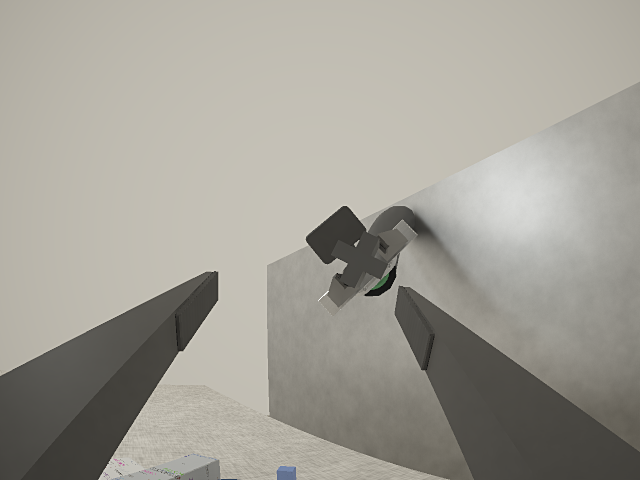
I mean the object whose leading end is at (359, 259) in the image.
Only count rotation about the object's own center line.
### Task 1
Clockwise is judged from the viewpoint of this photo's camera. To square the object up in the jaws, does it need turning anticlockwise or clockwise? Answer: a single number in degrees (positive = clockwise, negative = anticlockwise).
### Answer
19.8
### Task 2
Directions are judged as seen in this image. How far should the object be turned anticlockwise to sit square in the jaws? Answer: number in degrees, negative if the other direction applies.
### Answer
-19.8
